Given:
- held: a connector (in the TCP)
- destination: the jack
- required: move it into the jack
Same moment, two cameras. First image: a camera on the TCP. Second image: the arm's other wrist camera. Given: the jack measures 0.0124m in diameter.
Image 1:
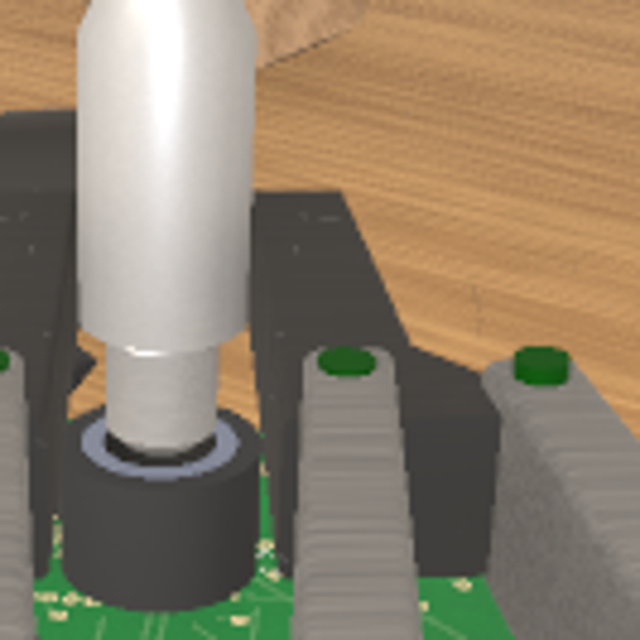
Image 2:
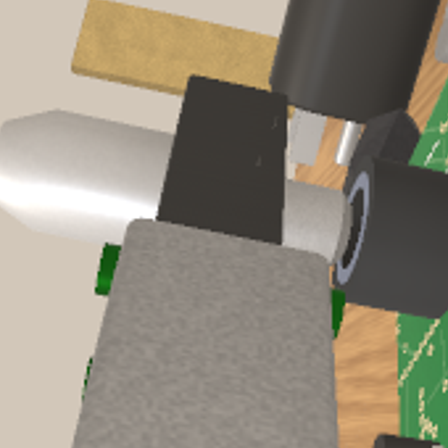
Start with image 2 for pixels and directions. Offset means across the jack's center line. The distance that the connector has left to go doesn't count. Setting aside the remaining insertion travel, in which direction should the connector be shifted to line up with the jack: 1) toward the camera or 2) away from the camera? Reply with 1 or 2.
2
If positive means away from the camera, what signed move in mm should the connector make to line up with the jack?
+1 mm
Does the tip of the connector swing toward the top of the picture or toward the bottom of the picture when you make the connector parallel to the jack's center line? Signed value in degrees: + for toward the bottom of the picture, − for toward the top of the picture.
0
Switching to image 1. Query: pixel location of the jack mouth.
[159, 441]
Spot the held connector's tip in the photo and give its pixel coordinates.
[160, 436]
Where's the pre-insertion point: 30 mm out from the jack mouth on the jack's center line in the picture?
[161, 178]
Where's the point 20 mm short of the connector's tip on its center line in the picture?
[163, 263]
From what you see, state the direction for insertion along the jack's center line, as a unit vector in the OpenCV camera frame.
[-0.01, 0.95, 0.32]
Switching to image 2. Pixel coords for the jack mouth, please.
[352, 228]
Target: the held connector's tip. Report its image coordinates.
[344, 232]
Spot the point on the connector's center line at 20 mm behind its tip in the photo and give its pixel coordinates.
[210, 204]
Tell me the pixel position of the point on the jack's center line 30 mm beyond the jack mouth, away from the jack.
[152, 186]
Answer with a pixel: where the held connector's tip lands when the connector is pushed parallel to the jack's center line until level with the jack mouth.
[352, 234]
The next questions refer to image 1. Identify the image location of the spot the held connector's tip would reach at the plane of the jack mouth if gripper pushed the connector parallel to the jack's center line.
[160, 447]
